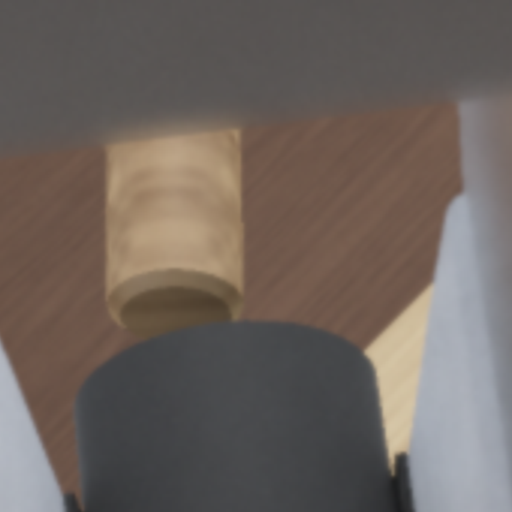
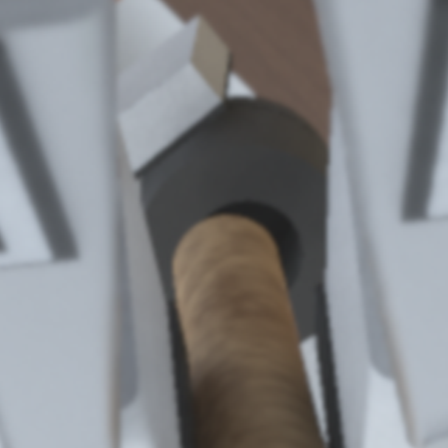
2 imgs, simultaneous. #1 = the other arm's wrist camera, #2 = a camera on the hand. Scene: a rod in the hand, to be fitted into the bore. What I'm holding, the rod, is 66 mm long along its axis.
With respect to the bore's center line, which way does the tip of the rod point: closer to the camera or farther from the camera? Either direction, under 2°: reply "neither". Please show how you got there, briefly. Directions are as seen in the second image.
Tip at [225, 261]
30 mm back along its center line: [249, 390]
If it were straight, that would be at [233, 368]
The difference has a component of 24.1 px farther from the camera
At about 9.81 px/mm, that's 24.1 / 9.81 = 2.5 mm
Its back end leans asin(2.5 / 30) = 5° that way, so its tip points closer to the camera
Final answer: Closer
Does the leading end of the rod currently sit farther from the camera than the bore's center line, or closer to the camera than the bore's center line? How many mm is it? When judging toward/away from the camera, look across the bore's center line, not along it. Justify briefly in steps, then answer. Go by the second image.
The second image: tip at [225, 261], bore at [246, 256]
The first image: tip at [175, 316], bore at [226, 402]
Let g be the gap along the axis, d the offset away from the second image's camera, and s the offset to the right in the second image
s ≈ -2.4 mm
In the second image it looks 0.3 mm out along the axis: 0.33 g + 0.94 d + 0.02 s = 0.3
In the first image it looks 7.5 mm out along the axis: 0.88 g + 0.26 d - 0.39 s = 7.5
Solving: g = 8.2 mm, d = -2.5 mm
Final answer: Closer, 2.5 mm
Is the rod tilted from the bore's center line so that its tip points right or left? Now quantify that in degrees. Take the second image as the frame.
Left, 2°
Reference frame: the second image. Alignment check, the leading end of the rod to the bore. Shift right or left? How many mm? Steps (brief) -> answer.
Tip at [225, 261], bore at [246, 256]
Gap along the axis ≈ 8.2 mm
Pushed straight in, it lands at [223, 237]
Its miss has a component of 21.4 px left
Scale that way ≈ 8.74 px/mm
Offset = 21.4 / 8.74 = 2.4 mm
Final answer: Right, 2.4 mm
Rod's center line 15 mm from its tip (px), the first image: [174, 161]
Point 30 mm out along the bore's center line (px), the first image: [189, 97]
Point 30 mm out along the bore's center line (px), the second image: [258, 356]
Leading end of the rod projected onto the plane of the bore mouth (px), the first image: [185, 403]
